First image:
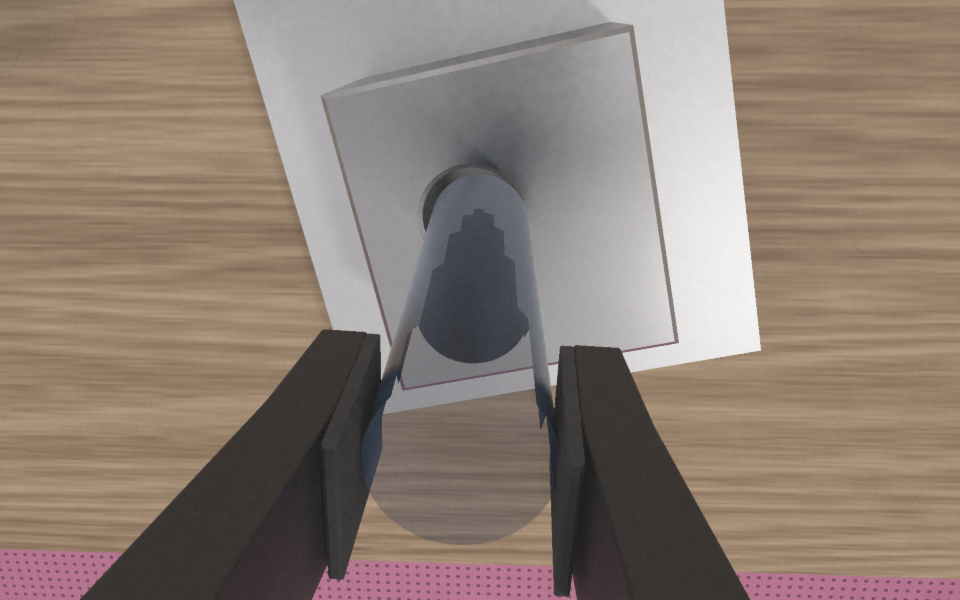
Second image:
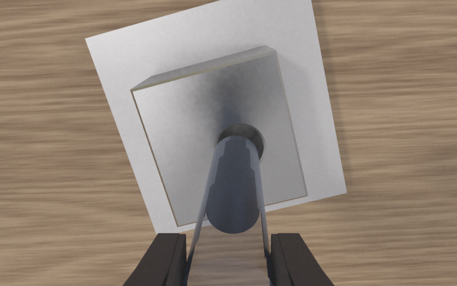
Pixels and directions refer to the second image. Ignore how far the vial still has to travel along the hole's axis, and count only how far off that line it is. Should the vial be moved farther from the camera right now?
No

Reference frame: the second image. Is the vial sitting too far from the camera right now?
Yes

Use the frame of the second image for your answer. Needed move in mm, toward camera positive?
1.5 mm

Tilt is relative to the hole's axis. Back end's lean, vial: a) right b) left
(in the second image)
b

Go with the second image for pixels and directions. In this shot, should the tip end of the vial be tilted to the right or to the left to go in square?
It should be tilted to the left.

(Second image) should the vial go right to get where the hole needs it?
yes
